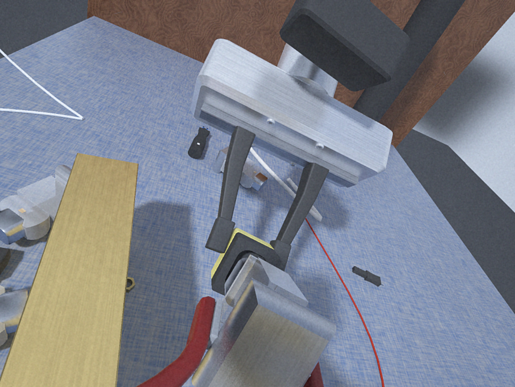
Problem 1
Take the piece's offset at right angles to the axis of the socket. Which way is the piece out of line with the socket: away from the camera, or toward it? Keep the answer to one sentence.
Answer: It is out of line away from the camera.
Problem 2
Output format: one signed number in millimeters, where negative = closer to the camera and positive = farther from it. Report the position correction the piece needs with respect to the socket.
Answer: -1.2
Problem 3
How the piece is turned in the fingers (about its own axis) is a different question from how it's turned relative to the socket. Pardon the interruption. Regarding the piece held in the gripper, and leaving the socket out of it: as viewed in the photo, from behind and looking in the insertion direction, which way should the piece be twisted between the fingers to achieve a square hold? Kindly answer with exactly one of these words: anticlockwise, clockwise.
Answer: anticlockwise
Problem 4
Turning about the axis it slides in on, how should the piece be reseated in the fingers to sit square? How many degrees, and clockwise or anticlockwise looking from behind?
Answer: 3 degrees anticlockwise
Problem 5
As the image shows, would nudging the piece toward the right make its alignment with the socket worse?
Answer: No
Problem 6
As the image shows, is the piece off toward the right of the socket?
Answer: No
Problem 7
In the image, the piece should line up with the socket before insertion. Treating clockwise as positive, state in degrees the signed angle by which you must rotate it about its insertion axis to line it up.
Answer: -3°
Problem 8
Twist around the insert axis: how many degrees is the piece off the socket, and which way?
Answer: 3°, clockwise
